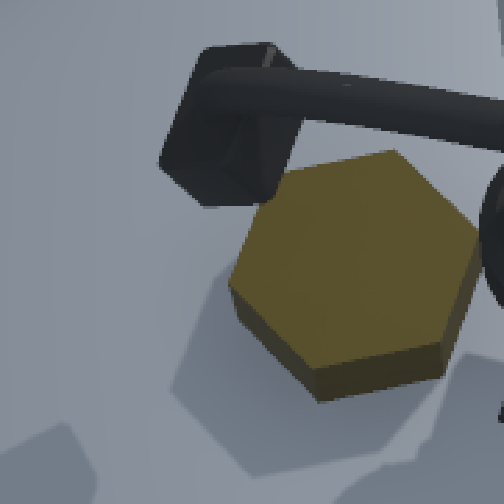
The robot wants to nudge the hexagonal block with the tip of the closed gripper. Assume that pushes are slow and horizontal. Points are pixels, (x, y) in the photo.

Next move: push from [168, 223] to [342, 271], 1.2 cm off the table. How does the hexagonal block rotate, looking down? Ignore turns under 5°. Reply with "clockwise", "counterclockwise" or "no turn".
no turn
